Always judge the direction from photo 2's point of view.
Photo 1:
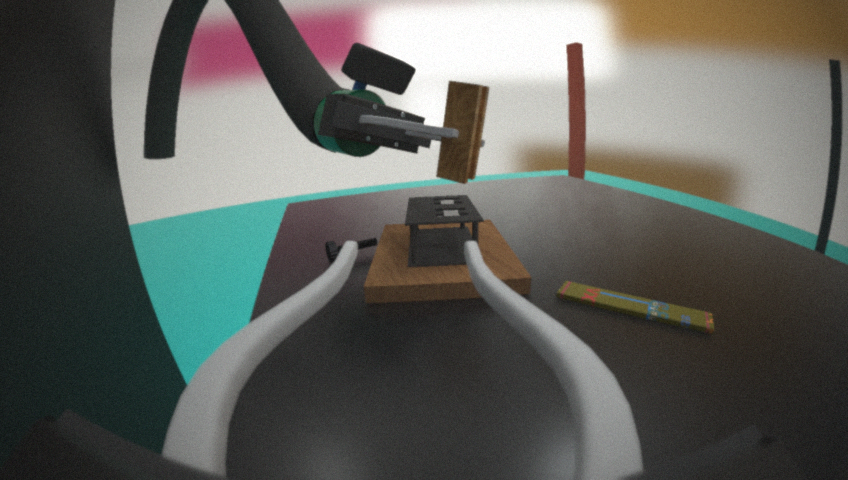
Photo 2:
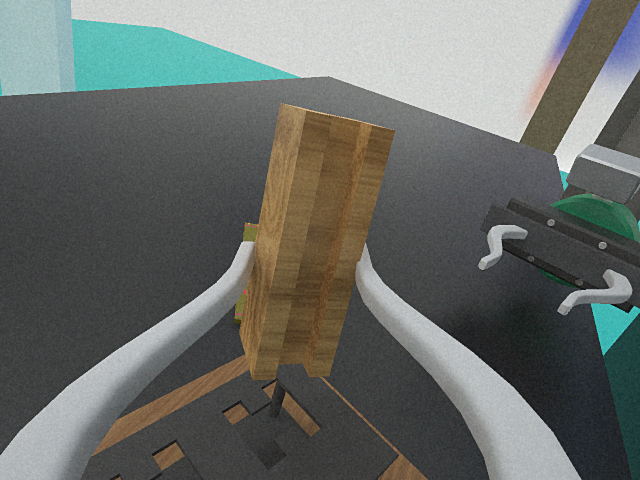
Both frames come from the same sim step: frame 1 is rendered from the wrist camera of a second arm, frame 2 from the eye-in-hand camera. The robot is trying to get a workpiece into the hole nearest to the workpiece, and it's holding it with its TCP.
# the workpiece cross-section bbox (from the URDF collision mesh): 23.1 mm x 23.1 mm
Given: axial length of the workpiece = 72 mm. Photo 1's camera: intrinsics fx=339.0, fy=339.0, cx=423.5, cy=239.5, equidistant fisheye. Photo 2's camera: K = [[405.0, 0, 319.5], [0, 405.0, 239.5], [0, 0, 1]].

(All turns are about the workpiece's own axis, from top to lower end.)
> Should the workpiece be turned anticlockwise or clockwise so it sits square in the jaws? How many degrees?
Clockwise, 20.0°
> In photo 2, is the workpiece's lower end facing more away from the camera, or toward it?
Away
